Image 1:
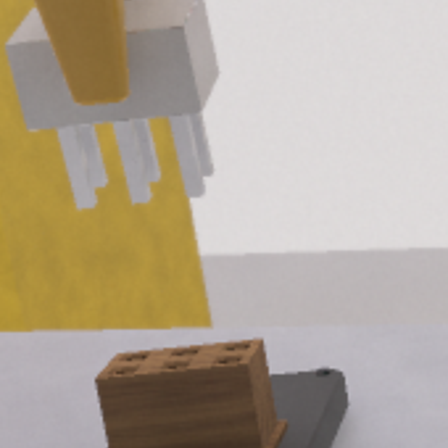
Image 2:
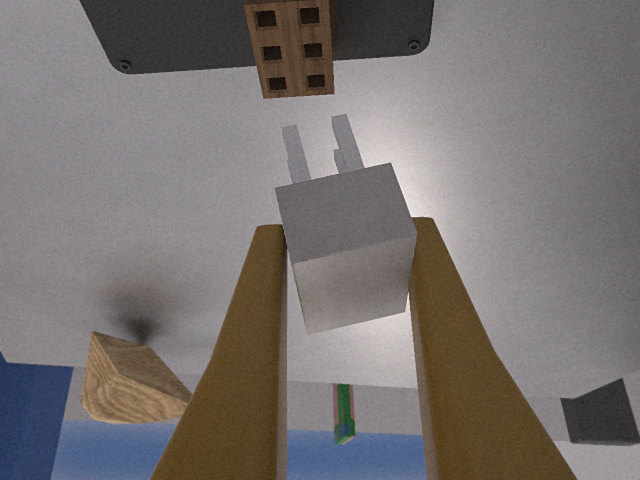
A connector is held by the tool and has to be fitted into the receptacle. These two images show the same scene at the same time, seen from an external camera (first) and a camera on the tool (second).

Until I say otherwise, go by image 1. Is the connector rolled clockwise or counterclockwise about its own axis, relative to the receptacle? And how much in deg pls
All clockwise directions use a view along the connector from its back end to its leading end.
clockwise, 1°

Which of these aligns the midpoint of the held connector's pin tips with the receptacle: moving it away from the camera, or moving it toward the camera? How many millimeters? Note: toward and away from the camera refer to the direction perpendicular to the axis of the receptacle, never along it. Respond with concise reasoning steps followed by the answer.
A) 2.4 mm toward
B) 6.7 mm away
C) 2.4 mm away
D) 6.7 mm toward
Image 1: leading end at (146, 189), receptacle at (180, 358)
Image 2: leading end at (317, 157), receptacle at (292, 53)
Let g be the gap along the axis, d the offset away from image 1's camera, and s the offset to the right in image 1
s ≈ -0.5 mm
In image 1 it looks 37.5 mm out along the axis: 0.97 g + 0.23 d = 37.5
In image 2 it looks 6.5 mm across the axis (right is positive): -0.94 d - 0.34 s = 6.5
Solving: g = 40.3 mm, d = -6.7 mm
Answer: B

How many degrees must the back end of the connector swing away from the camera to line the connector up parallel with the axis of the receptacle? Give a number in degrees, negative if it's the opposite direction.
11
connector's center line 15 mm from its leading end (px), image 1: (131, 124)
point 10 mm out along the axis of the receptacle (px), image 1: (172, 315)
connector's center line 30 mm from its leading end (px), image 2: (346, 257)
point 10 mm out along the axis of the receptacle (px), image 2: (292, 78)
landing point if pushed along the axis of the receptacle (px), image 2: (315, 48)
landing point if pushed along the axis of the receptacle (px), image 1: (179, 365)
